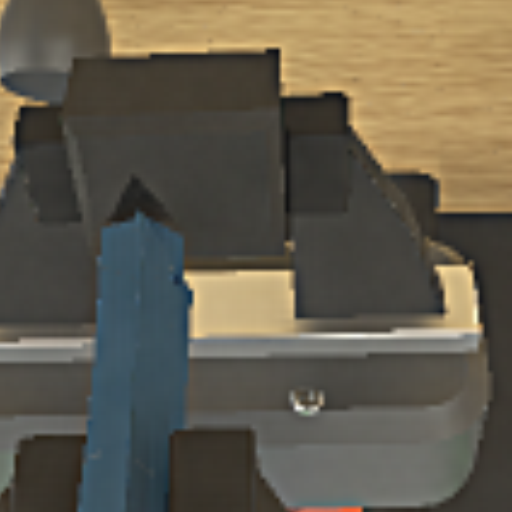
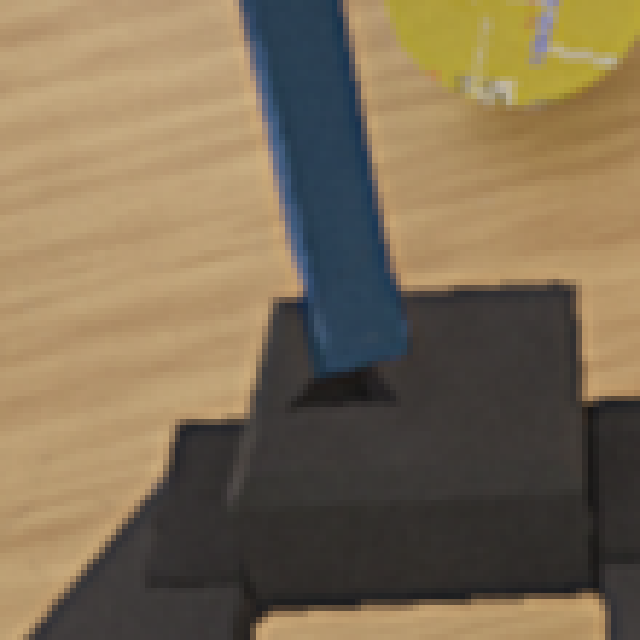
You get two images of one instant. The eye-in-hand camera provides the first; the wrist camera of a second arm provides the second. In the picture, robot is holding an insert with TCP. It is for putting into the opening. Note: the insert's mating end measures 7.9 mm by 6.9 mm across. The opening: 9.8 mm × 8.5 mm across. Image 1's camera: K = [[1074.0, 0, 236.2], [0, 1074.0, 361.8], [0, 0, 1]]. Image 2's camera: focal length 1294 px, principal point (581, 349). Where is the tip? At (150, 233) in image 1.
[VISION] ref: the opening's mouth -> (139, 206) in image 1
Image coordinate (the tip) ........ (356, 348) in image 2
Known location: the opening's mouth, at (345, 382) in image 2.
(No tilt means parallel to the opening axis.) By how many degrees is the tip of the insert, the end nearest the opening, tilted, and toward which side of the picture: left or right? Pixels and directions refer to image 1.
2° to the left

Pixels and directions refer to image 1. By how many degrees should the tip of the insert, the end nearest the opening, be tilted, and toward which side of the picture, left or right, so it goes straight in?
2° to the right

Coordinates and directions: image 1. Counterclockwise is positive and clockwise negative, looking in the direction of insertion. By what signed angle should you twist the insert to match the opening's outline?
-19°

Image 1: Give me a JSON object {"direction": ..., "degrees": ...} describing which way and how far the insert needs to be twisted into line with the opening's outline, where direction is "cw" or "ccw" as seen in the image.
{"direction": "cw", "degrees": 19}

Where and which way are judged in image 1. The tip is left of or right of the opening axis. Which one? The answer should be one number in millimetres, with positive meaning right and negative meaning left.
2

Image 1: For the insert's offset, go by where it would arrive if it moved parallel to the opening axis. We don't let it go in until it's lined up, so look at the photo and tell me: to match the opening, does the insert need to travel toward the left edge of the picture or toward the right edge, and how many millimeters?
Toward the left edge, 2 mm
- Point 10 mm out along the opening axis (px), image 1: (132, 255)
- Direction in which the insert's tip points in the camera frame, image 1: [-0.01, -0.76, 0.65]
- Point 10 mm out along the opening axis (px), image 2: (323, 293)
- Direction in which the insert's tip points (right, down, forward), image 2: [0.02, 0.71, 0.70]
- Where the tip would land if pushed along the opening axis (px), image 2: (366, 388)
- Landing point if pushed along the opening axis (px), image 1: (153, 211)

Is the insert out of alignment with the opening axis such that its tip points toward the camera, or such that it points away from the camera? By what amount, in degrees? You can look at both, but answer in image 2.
2 deg away
